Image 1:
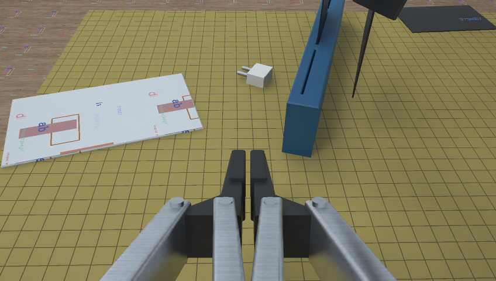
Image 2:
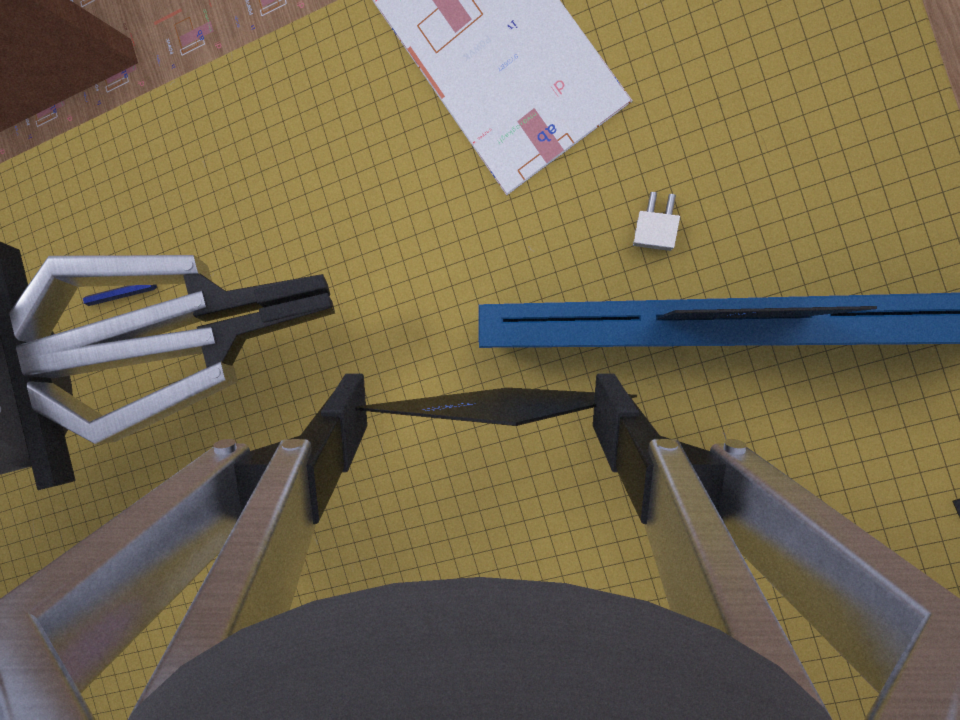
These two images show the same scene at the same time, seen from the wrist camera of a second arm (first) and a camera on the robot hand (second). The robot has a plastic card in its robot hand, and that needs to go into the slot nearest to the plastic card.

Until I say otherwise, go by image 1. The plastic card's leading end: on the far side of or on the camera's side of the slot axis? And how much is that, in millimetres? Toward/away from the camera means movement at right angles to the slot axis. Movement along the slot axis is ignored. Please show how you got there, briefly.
Tip at (359, 60), slot at (309, 69)
Gap along the axis ≈ 11.4 mm
Pushed straight in, it lands at (355, 76)
Its miss has a component of 0.4 px towards the camera
Scale that way ≈ 0.86 px/mm
Offset = 0.4 / 0.86 = 0.5 mm
Answer: 0.5 mm to the camera's side

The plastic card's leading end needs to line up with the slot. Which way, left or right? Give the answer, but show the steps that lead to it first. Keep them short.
Tip at (359, 60), slot at (309, 69)
Gap along the axis ≈ 11.4 mm
Pushed straight in, it lands at (355, 76)
Its miss has a component of 46.7 px right
Scale that way ≈ 1.66 px/mm
Offset = 46.7 / 1.66 = 28.1 mm
Answer: Left

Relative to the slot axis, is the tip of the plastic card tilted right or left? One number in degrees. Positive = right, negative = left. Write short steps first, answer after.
Tip at (359, 60)
30 mm back along its center line: (368, 23)
If it were straight, that would be at (370, 11)
The difference has a component of 1.1 px left
At about 1.94 px/mm, that's 1.1 / 1.94 = 0.6 mm
Its tail end leans asin(0.6 / 30) = 1° that way, so its tip points right
Answer: +1

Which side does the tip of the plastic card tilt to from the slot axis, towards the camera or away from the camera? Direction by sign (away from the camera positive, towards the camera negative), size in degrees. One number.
+22

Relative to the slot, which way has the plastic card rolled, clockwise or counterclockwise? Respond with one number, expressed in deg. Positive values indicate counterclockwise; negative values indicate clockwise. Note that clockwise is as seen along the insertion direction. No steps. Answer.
-1
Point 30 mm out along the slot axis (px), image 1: (315, 23)
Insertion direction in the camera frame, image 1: [-0.02, 0.75, 0.66]
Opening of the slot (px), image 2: (569, 319)
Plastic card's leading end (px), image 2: (568, 391)
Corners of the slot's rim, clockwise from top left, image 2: (505, 319), (636, 316), (636, 319), (505, 321)
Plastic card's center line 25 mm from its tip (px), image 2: (537, 397)
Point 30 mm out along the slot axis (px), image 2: (564, 316)
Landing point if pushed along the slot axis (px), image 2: (569, 389)

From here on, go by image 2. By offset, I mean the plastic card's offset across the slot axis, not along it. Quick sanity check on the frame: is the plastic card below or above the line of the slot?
Below
